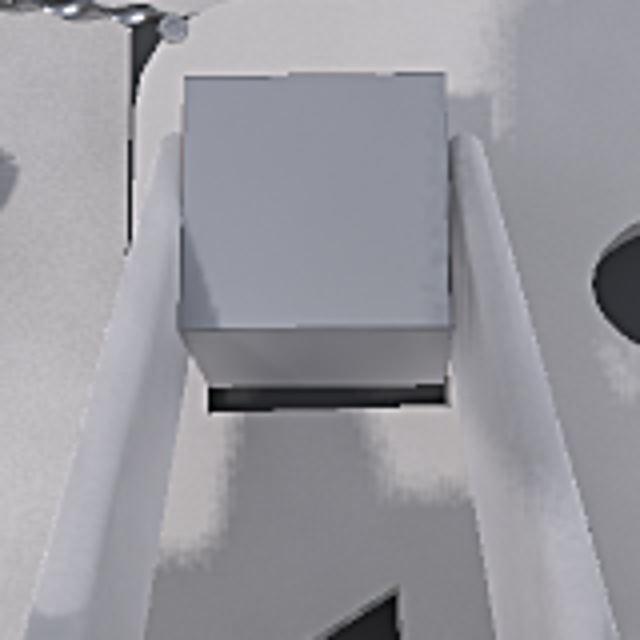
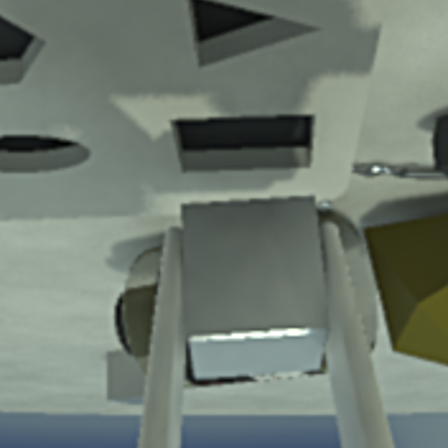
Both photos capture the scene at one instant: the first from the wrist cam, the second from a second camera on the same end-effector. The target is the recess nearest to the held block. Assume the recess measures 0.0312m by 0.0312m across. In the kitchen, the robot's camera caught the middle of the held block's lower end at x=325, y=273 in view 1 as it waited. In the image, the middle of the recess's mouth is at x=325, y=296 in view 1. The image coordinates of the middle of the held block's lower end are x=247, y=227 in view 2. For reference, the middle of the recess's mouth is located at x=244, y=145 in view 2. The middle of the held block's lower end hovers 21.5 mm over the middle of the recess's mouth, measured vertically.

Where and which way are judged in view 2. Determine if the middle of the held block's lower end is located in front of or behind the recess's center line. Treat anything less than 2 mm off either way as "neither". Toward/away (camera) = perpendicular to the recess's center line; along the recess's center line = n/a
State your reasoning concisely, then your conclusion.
View 2: leading end at x=247, y=227, recess at x=244, y=145
View 1: leading end at x=325, y=273, recess at x=325, y=296
Let g be the gap along the axis, d the offset away from view 2's camera, and s the offset to the right in view 2
s ≈ 0.2 mm
In view 2 it looks 17.6 mm out along the axis: 0.92 g + 0.39 d = 17.6
In view 1 it looks 2.7 mm out along the axis: 0.37 g + 0.93 d - 0.02 s = 2.7
Solving: g = 21.5 mm, d = -5.7 mm
=> in front
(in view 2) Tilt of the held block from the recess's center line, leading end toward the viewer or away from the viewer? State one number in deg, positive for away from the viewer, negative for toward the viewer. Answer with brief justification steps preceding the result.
If it were straight, the held block would be seen about 72° from end-on
It's seen about 65° from end-on
Its rear end leans 72 - 65 = 7° toward the viewer, so its leading end points away from the viewer
=> 7
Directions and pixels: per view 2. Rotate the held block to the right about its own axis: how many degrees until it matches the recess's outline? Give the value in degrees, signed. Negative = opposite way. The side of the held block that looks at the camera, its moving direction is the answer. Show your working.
Across its leading end, its midline runs from x=184, y=231 to x=310, y=223
Matched to the recess, that would run from x=184, y=232 to x=310, y=222
So it's rolled about 2° to the right
=> -2
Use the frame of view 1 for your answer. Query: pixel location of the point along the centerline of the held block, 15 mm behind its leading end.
x=320, y=237
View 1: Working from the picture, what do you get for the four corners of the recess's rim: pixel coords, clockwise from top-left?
x=207, y=193, x=435, y=186, x=451, y=405, x=208, y=413
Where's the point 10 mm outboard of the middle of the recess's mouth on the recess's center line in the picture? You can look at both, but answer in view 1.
x=326, y=267
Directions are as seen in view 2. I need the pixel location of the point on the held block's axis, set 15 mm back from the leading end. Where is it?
x=253, y=292
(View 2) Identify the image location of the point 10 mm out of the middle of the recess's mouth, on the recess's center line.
x=245, y=186
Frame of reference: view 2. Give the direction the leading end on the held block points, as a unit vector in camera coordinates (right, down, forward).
[-0.07, -0.90, 0.43]
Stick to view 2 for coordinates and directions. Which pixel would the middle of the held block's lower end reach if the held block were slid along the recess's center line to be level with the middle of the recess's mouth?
x=245, y=135
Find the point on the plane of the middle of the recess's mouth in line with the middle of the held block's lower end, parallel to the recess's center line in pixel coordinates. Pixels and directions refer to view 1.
x=325, y=336
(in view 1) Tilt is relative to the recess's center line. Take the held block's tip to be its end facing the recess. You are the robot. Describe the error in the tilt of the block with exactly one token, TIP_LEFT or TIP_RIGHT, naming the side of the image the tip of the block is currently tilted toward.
TIP_RIGHT
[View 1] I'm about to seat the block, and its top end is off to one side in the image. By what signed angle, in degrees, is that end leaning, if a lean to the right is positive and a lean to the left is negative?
-2°
